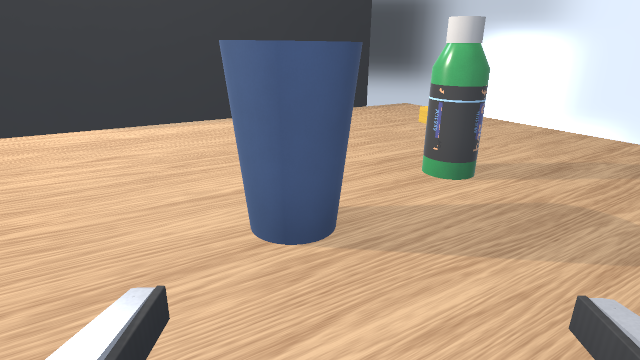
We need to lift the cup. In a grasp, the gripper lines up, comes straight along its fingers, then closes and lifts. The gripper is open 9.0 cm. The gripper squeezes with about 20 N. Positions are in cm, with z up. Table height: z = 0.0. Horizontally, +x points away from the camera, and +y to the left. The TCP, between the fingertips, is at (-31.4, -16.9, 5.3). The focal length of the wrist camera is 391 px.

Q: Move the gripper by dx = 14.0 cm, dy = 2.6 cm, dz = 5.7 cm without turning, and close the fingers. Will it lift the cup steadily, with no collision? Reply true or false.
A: true

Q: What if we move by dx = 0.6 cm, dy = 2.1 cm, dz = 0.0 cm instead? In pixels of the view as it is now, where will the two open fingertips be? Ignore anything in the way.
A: (92, 284) and (468, 292)

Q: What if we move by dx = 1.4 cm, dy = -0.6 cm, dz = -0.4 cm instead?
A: (212, 281) and (557, 289)

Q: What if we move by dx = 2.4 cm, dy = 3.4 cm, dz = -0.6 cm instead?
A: (82, 265) and (396, 272)
